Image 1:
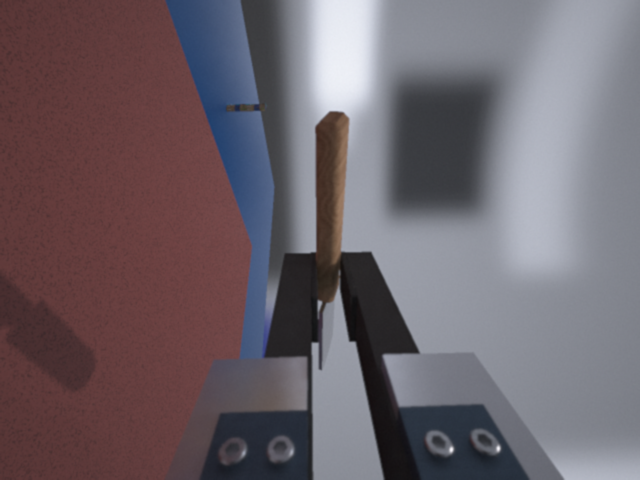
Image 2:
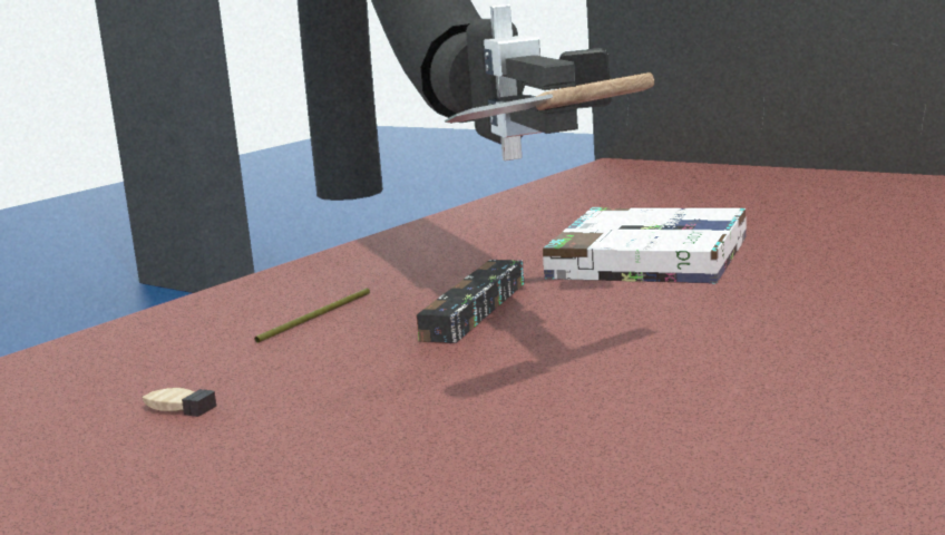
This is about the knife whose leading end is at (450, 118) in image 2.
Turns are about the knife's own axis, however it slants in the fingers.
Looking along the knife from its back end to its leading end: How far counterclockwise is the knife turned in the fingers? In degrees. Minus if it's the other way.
-18.6
